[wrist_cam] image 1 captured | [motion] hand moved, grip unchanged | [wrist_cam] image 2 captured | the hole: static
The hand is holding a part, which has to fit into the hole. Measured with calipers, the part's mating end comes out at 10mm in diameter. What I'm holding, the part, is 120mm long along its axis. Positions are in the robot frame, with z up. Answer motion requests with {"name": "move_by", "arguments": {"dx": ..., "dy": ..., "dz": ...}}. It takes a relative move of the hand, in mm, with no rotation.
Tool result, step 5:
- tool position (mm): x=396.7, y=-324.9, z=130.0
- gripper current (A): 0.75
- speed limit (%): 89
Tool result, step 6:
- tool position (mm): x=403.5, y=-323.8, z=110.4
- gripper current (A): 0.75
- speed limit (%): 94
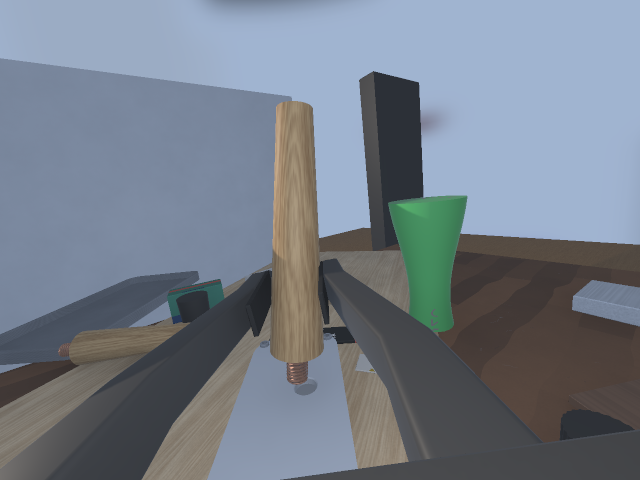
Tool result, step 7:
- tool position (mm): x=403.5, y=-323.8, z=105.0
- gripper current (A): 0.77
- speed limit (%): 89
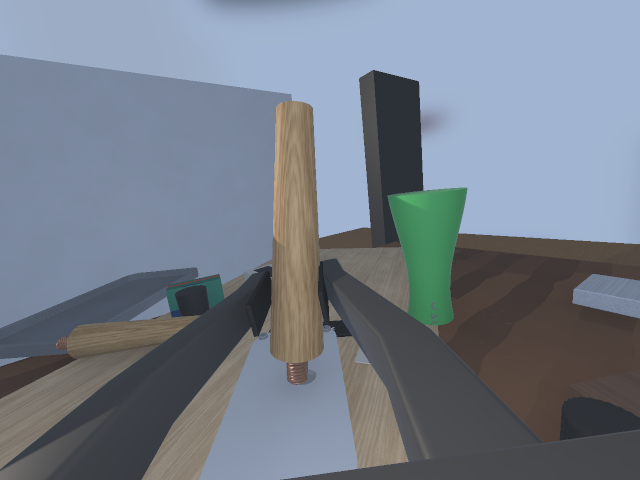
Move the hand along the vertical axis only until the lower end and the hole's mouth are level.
{"name": "move_by", "arguments": {"dx": 0.0, "dy": 0.0, "dz": -0.8}}
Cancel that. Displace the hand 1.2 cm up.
{"name": "move_by", "arguments": {"dx": 0.0, "dy": 0.0, "dz": 12.0}}
